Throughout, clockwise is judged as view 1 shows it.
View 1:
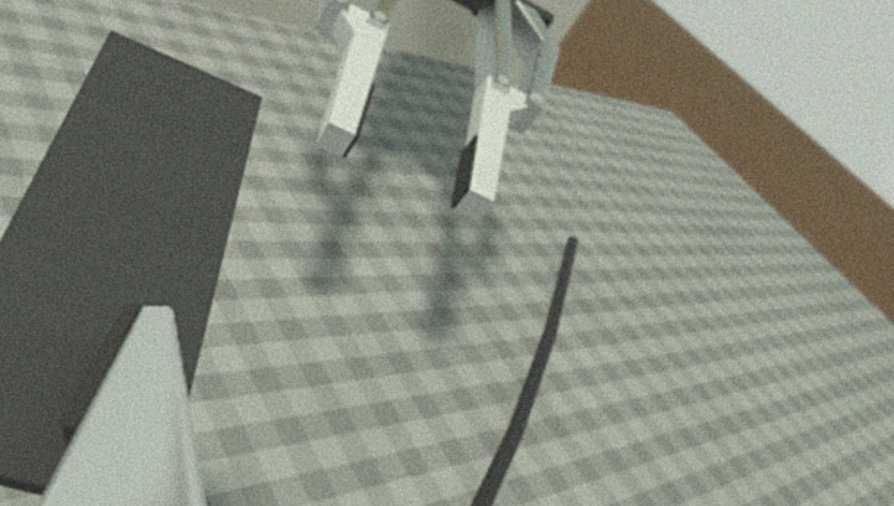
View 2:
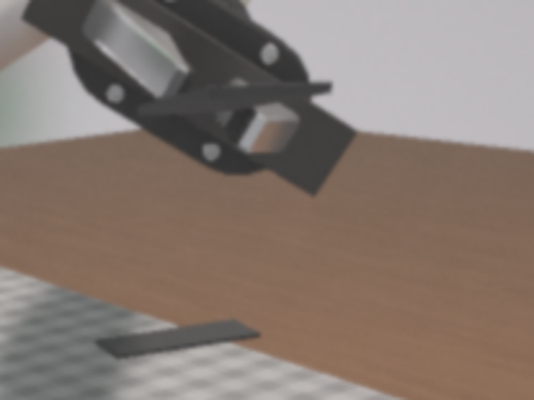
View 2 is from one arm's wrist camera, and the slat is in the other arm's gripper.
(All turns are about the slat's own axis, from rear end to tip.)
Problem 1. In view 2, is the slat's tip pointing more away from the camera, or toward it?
Toward

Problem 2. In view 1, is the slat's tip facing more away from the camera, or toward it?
Away

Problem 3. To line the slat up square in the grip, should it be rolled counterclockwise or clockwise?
Counterclockwise

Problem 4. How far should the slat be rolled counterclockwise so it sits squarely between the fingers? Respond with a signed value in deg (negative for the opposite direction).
31
